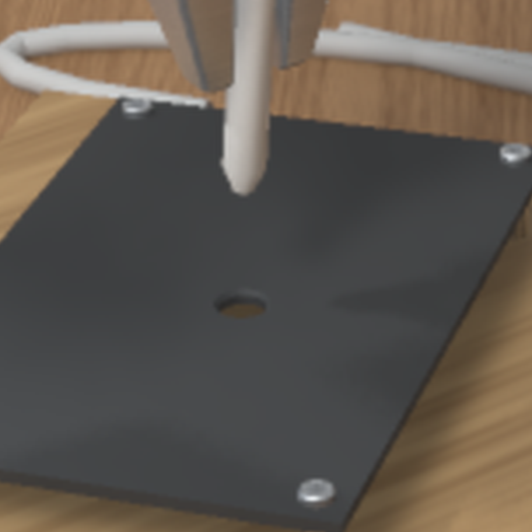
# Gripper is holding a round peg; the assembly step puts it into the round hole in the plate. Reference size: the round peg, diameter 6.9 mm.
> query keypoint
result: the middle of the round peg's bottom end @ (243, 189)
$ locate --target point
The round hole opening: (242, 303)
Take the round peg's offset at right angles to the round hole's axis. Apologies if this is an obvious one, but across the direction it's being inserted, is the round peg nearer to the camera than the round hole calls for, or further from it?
nearer
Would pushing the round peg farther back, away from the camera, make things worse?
No
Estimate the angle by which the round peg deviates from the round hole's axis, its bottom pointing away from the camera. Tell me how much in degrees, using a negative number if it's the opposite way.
-3
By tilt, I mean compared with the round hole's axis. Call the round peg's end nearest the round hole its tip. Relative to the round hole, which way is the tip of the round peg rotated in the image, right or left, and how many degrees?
Left, 5 degrees
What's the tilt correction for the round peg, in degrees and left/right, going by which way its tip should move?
5° right
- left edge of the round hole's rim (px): (218, 304)
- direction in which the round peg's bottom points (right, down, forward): [-0.04, 0.86, 0.50]
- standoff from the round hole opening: 21.8 mm
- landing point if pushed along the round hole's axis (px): (248, 309)
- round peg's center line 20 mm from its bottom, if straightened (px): (238, 74)
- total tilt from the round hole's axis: 6 degrees
